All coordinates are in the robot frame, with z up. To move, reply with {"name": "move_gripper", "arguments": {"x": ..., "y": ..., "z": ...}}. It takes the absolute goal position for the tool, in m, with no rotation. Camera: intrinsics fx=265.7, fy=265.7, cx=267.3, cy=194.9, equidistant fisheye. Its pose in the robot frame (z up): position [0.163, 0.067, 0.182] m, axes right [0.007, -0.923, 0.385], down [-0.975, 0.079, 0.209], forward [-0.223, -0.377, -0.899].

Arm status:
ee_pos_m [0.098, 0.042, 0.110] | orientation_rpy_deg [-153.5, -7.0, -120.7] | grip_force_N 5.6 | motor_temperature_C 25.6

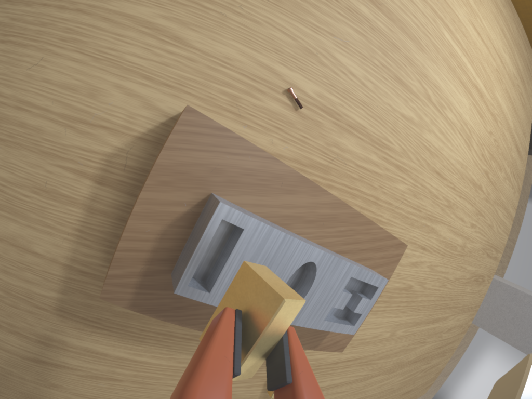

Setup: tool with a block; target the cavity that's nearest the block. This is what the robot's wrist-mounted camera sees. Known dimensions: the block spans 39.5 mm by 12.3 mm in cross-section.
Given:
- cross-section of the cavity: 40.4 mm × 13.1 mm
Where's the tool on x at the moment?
0.098
